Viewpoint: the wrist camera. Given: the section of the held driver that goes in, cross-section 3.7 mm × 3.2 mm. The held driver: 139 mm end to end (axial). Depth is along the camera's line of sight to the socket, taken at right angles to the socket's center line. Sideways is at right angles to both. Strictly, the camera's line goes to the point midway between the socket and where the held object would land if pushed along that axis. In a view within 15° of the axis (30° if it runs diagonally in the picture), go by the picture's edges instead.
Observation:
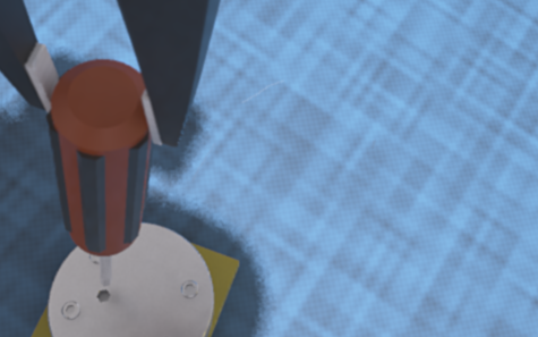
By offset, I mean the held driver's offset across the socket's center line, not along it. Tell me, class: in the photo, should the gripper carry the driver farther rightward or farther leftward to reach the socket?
It should carry it farther leftward.
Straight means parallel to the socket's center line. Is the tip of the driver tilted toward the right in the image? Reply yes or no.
no
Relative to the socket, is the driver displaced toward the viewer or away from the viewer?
Away from the viewer
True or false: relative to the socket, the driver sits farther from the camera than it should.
True
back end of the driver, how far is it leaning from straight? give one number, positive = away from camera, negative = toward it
-6°
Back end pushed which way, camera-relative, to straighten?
Away from the camera.
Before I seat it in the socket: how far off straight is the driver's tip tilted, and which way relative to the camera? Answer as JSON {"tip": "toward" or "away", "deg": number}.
{"tip": "away", "deg": 6}
